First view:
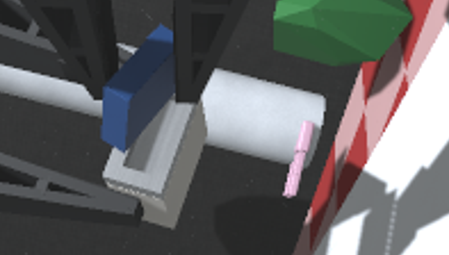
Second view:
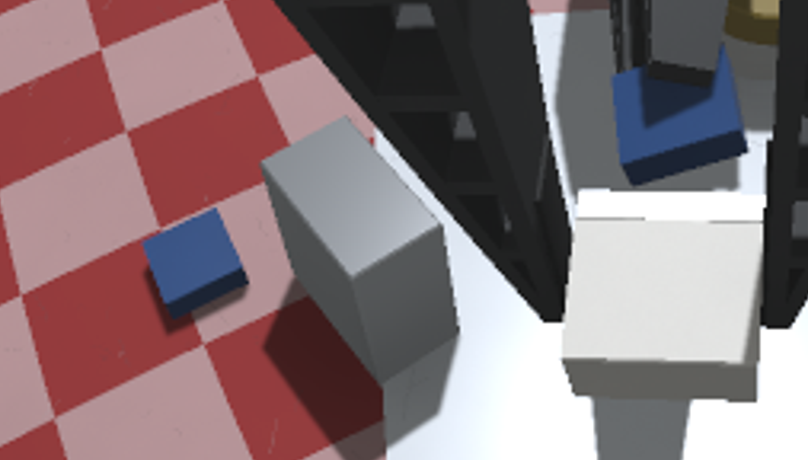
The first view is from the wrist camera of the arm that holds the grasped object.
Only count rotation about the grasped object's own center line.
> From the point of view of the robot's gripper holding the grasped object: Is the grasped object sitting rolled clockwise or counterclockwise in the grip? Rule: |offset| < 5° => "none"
Clockwise

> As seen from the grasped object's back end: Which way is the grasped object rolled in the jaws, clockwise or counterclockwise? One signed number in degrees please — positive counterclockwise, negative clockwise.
-30

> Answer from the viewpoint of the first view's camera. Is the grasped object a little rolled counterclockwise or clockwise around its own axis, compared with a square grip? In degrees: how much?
Clockwise, 30°
